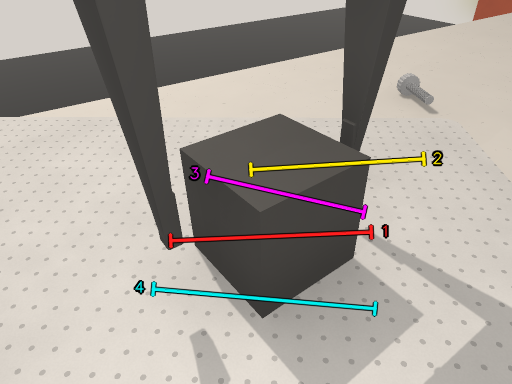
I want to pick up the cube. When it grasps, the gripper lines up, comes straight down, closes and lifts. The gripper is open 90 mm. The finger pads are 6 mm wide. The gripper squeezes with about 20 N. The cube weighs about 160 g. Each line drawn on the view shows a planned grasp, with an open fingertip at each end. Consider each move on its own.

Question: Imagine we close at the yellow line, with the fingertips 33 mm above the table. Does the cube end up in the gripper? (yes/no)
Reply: no

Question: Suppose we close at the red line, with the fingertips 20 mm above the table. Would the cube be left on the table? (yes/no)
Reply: no
